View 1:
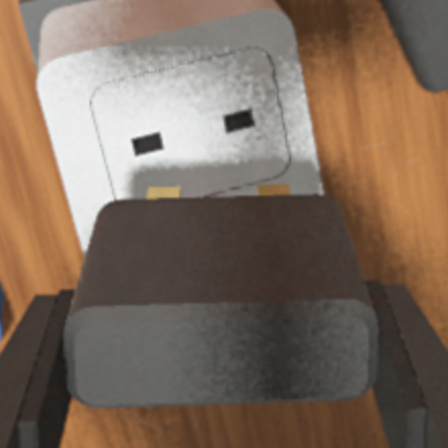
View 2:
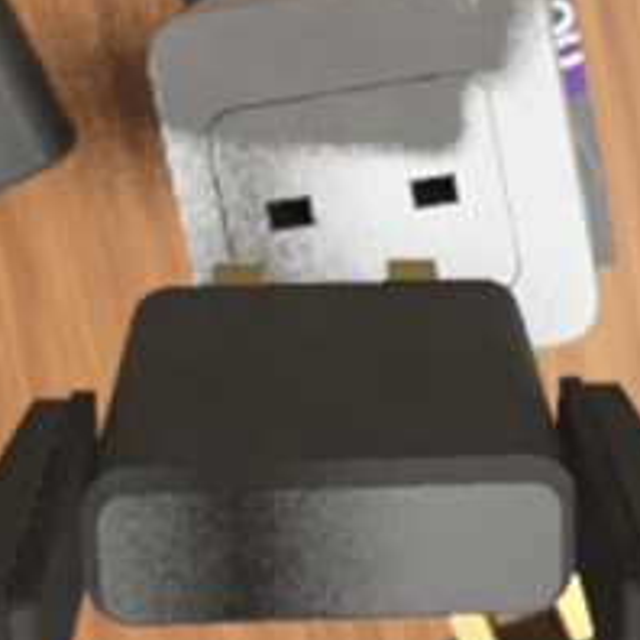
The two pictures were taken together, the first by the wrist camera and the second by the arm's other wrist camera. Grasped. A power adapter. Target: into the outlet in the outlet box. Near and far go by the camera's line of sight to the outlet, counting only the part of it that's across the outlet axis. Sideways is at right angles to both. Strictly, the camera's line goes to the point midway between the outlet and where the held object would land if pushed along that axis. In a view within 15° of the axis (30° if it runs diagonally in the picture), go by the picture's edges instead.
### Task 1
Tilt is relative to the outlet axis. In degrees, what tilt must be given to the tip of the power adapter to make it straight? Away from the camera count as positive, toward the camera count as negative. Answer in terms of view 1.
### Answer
-7°
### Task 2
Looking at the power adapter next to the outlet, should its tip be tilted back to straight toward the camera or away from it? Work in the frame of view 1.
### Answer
Its tip should be tilted back toward the camera.
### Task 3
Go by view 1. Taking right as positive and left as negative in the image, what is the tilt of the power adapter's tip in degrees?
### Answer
7°
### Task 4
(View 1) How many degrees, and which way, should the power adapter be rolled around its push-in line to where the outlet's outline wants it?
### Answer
10° counterclockwise.
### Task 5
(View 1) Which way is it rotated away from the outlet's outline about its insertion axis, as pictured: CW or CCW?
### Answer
CW
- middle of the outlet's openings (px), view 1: (193, 132)
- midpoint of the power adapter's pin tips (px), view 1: (218, 194)
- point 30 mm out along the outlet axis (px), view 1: (213, 192)
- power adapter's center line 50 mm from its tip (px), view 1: (221, 328)
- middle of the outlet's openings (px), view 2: (362, 202)
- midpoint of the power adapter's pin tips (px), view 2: (325, 273)
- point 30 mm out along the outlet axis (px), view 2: (334, 273)
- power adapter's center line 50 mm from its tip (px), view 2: (330, 498)
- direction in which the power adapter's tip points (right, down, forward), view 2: [-0.03, -0.22, 0.98]
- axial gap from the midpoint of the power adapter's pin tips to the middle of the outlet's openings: 30.6 mm
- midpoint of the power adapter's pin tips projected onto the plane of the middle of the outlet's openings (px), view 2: (354, 201)
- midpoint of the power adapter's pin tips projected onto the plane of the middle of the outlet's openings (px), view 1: (198, 132)
